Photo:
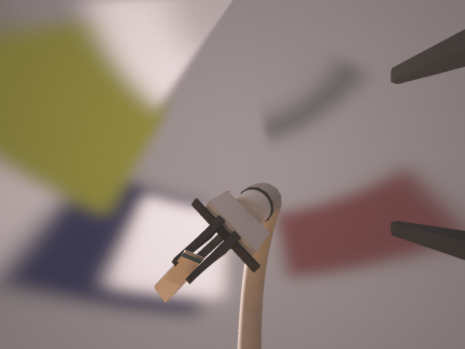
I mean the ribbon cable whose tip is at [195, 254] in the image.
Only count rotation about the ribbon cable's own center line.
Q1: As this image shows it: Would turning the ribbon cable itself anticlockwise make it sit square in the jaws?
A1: no

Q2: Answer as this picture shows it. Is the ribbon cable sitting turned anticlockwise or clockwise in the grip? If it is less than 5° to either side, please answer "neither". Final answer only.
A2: anticlockwise

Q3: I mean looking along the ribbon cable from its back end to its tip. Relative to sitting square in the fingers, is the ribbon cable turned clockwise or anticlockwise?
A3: clockwise
